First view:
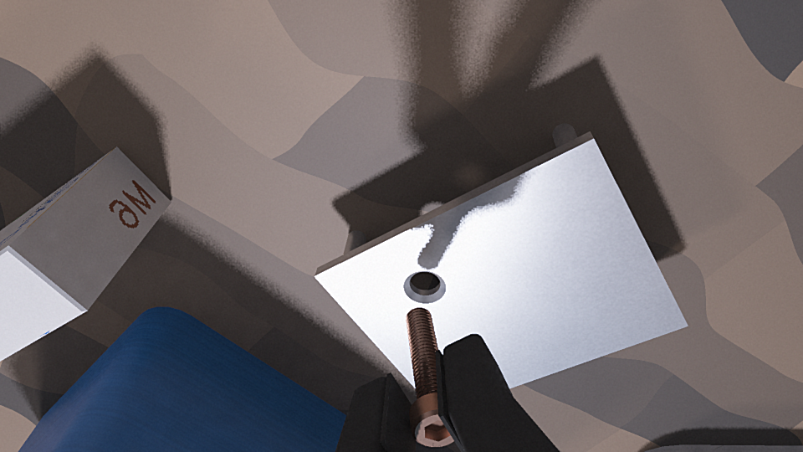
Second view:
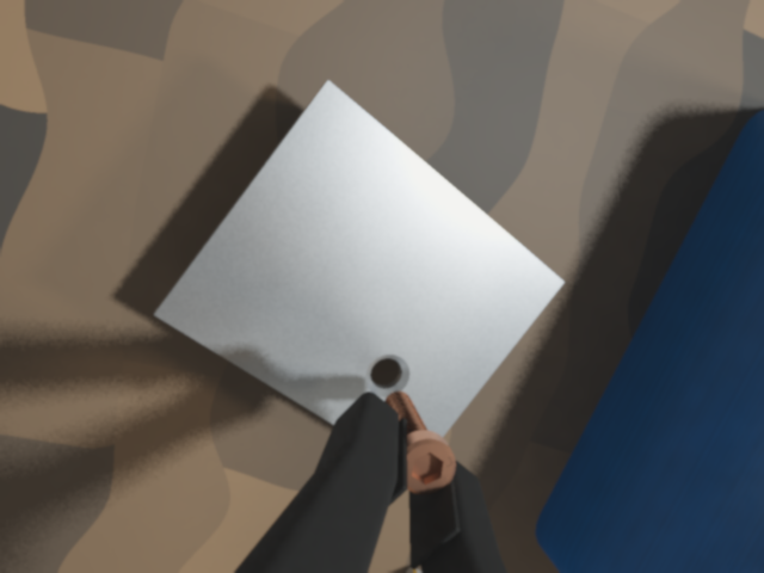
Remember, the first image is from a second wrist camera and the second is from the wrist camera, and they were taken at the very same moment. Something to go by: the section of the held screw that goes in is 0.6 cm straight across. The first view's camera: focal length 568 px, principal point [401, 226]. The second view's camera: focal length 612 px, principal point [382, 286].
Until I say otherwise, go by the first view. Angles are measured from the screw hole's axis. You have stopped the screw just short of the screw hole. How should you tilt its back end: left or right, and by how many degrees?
Left, 9°

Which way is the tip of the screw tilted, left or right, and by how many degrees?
Left, 9 degrees

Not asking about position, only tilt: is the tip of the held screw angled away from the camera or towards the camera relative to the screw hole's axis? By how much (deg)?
away, 5°

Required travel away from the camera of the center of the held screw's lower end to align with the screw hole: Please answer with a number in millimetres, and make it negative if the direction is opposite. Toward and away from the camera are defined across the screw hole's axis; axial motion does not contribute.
+1.3

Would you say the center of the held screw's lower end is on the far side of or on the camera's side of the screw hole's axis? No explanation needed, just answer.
camera's side
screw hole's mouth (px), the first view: [424, 287]
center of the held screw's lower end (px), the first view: [418, 317]
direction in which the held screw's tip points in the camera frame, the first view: [-0.08, -0.49, 0.87]
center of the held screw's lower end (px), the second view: [397, 404]
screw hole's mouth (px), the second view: [387, 376]
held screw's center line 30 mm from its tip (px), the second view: [426, 465]
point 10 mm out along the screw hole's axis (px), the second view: [400, 394]
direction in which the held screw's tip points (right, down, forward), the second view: [-0.13, -0.13, 0.98]
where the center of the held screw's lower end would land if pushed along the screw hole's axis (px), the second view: [383, 382]
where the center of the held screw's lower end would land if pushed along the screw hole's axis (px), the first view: [420, 283]

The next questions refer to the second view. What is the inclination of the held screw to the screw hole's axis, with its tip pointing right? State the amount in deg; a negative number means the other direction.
+7
